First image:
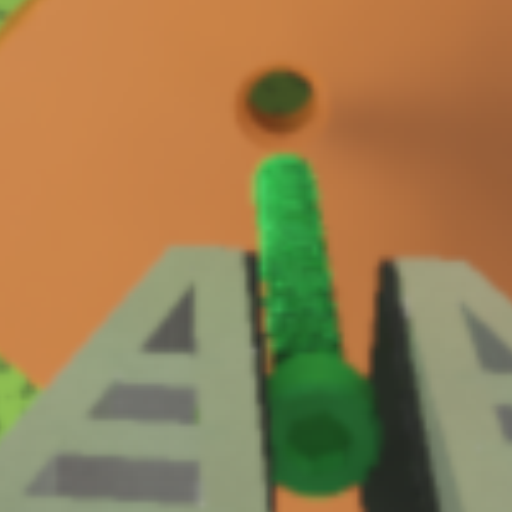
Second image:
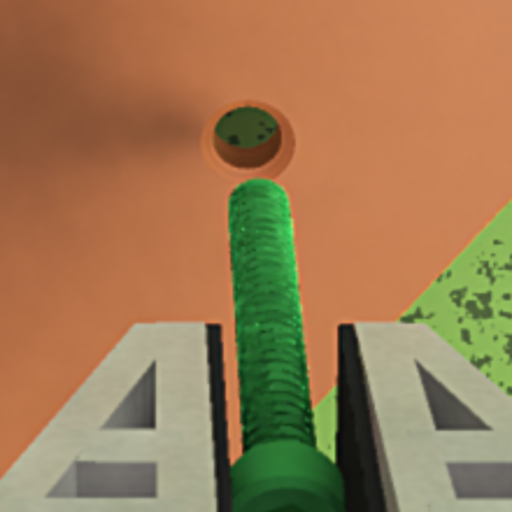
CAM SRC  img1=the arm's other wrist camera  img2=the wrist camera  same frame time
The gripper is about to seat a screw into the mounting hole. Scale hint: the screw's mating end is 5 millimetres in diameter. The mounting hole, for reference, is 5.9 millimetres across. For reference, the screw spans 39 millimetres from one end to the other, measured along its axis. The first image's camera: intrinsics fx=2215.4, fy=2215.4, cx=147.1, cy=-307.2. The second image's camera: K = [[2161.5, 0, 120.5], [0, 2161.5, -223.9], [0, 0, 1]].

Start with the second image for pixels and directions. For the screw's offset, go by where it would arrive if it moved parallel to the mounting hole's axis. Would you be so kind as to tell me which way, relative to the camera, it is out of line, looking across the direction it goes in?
Toward the camera

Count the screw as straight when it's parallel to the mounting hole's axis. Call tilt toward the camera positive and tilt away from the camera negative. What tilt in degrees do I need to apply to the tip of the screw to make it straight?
-2°

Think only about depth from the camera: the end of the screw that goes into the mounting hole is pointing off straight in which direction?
Toward the camera
